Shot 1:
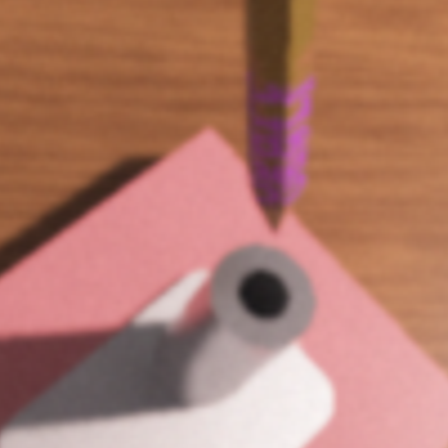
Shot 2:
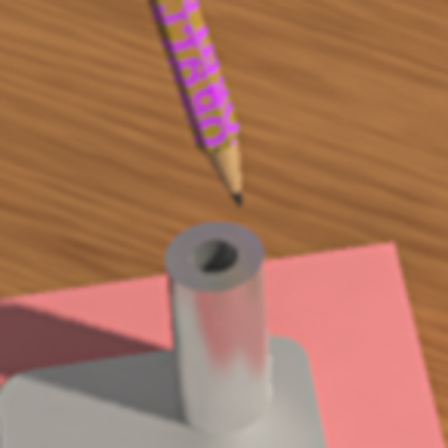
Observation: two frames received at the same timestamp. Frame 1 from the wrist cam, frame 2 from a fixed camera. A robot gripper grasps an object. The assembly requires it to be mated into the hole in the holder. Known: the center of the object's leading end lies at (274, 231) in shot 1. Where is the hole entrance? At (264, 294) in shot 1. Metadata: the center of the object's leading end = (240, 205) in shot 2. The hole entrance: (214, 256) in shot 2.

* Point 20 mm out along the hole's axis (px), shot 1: (299, 257)
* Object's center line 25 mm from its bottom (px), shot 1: (275, 169)
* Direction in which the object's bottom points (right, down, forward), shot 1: [-0.08, 0.61, 0.79]
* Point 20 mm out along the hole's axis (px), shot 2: (210, 194)
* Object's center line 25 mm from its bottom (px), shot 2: (210, 115)
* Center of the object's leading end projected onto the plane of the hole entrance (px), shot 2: (241, 229)
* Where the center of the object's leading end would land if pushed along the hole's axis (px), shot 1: (261, 246)
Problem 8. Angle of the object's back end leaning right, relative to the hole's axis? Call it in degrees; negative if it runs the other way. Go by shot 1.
-19
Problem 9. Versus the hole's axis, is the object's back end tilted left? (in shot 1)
Yes
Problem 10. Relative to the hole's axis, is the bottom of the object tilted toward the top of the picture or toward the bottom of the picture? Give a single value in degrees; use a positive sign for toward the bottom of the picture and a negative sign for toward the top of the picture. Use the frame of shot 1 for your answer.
1
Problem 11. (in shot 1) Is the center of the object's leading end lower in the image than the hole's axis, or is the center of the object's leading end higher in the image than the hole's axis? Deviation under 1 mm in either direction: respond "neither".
Higher
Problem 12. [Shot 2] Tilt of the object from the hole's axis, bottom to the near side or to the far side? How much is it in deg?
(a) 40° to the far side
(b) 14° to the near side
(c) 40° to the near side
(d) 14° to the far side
b
